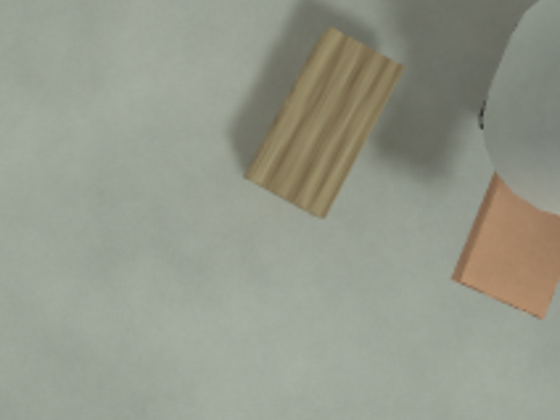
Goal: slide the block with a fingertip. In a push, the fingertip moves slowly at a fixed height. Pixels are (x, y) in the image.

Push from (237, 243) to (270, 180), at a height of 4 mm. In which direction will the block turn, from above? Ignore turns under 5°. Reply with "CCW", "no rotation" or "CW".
no rotation
